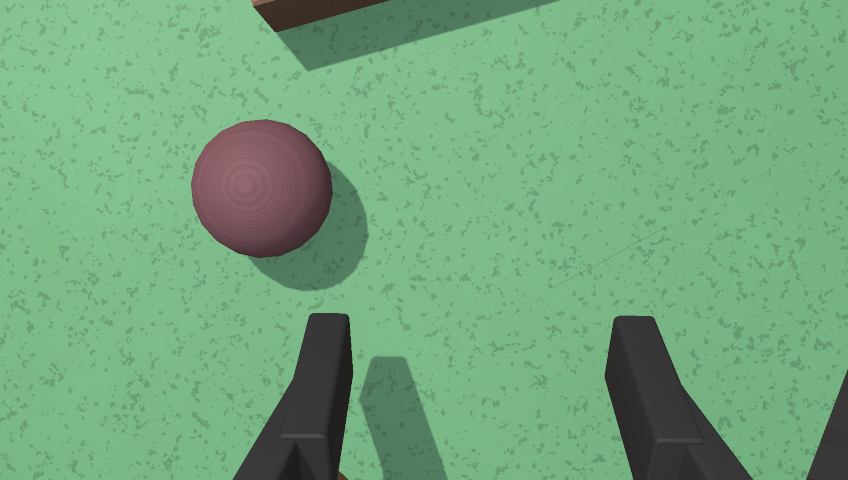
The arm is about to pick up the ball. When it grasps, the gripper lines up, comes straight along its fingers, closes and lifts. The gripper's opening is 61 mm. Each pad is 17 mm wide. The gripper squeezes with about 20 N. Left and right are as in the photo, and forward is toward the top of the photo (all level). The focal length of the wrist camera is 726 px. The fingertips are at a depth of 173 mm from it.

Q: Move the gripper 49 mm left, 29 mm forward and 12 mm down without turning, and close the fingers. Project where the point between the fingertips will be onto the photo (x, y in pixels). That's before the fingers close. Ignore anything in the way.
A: (284, 225)

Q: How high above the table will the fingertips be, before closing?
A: 15 mm

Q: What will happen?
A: It's held firmly, and lifts cleanly.

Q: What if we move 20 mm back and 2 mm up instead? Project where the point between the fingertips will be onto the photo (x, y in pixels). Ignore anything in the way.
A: (479, 432)
